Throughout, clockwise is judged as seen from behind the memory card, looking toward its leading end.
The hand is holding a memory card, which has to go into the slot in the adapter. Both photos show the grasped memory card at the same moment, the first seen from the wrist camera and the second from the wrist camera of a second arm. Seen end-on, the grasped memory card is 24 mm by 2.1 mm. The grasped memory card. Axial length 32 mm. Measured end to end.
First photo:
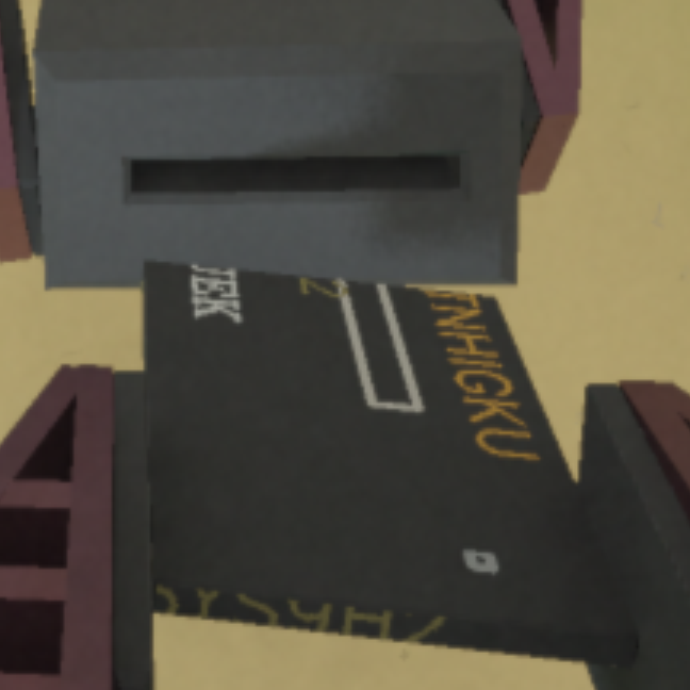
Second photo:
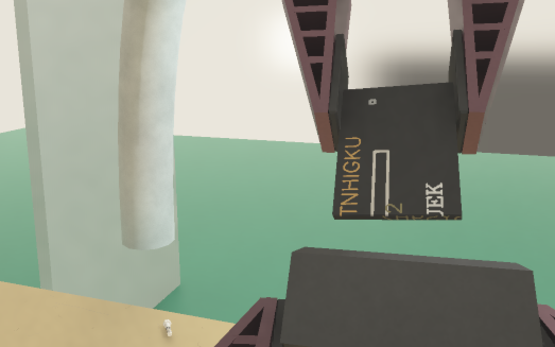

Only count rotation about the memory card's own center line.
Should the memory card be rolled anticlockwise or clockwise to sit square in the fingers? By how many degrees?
anticlockwise, 5°
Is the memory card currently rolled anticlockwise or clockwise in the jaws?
clockwise
